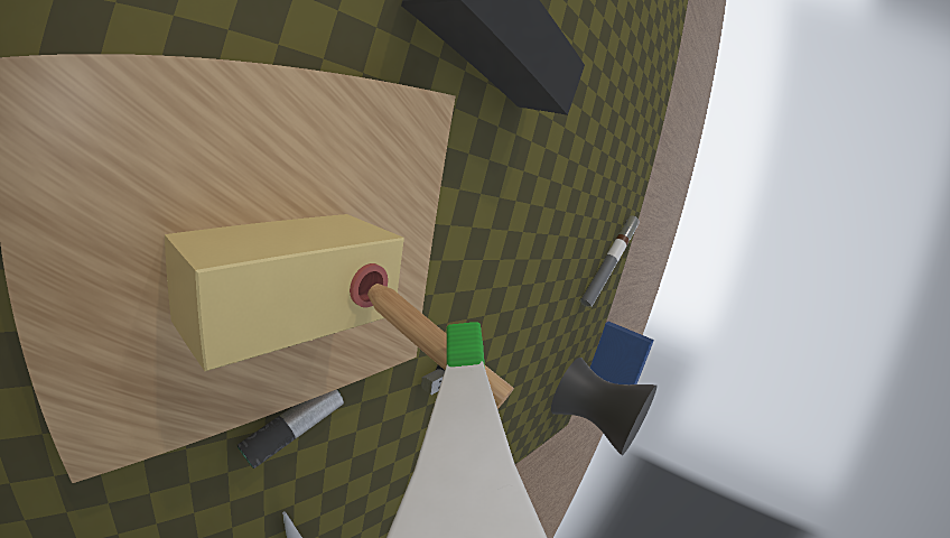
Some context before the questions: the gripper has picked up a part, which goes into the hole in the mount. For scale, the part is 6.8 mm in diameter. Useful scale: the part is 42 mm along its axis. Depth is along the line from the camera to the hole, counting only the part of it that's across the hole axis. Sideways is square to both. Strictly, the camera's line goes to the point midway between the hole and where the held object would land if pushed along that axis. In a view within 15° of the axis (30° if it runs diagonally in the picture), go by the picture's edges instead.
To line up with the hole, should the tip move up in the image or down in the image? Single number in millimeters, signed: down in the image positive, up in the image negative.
0
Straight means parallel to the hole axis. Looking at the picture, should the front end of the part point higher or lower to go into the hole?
lower
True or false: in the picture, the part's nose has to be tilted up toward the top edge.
False
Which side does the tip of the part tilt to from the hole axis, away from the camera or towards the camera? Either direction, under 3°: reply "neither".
Towards
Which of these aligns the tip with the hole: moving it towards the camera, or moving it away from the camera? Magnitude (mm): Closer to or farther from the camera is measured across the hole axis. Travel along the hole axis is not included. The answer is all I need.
Towards, 1 mm
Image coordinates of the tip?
x=373, y=290
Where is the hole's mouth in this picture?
x=371, y=286
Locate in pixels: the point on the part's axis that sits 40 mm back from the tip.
x=497, y=394
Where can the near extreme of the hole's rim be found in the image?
x=361, y=281
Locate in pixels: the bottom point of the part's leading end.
x=368, y=296
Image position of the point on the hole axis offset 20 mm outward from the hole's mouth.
x=427, y=317
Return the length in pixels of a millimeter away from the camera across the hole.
2.7
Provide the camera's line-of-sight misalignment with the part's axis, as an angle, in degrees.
64°
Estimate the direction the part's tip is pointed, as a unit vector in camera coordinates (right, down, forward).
[-0.76, -0.57, 0.31]
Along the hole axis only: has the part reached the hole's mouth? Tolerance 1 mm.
Yes
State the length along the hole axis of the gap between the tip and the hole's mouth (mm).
1 mm
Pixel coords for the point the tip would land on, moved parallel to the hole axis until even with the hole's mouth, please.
x=371, y=289
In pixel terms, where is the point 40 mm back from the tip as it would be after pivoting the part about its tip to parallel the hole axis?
x=502, y=359
